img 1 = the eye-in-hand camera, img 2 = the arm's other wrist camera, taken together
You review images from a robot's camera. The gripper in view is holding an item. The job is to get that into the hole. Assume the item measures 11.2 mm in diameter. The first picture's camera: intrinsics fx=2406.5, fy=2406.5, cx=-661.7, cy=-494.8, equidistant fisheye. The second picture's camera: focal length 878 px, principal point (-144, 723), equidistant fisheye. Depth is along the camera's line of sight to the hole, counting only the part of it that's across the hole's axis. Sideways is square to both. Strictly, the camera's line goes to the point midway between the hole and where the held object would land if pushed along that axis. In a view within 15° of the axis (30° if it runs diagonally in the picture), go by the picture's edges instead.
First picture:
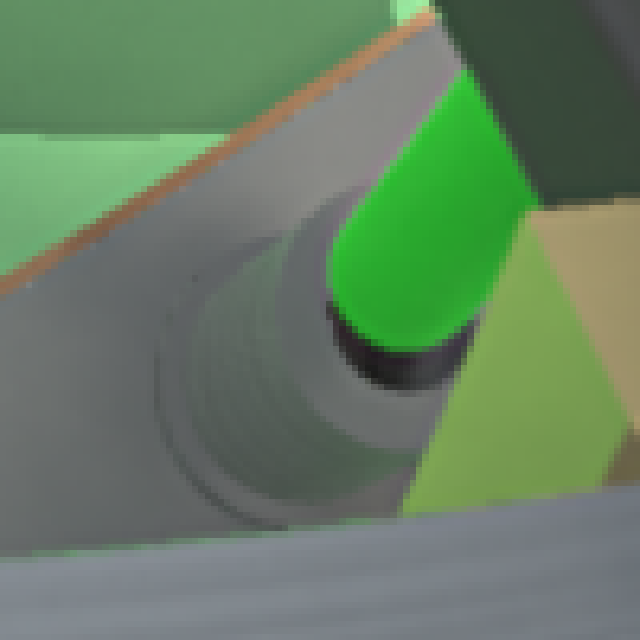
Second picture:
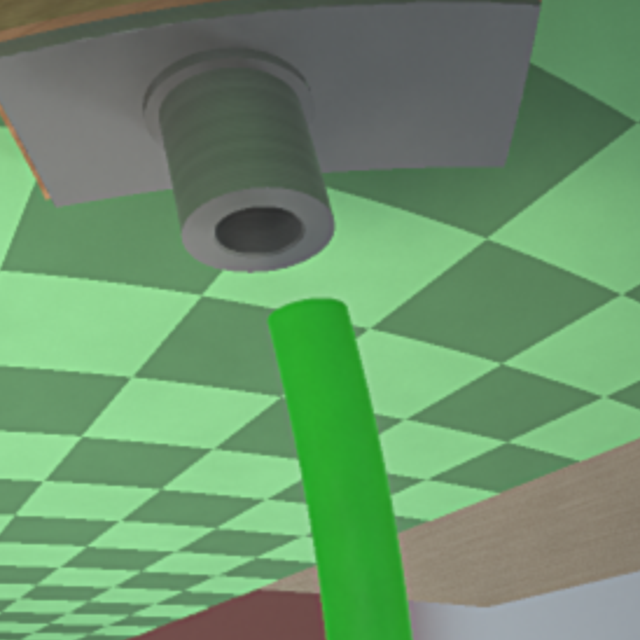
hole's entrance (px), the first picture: (406, 313)
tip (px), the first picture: (404, 273)
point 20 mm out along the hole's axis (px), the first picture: (520, 237)
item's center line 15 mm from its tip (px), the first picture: (468, 200)
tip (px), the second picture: (307, 314)
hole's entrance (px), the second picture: (258, 233)
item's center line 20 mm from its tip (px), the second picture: (341, 459)
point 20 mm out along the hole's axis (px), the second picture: (283, 363)
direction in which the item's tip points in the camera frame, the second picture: [-0.11, -0.99, -0.01]
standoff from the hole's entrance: 1.19 cm
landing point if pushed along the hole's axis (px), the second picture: (292, 240)
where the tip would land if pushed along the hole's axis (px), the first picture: (342, 315)
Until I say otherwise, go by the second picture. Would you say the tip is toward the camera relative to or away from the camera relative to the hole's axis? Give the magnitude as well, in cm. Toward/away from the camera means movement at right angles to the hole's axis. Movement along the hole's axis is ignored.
0.30 cm away
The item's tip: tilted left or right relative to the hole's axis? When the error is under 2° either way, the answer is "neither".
left
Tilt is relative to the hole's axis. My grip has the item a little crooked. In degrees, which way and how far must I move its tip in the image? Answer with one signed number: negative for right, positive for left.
-4°
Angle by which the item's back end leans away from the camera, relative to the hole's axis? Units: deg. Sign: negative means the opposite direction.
6
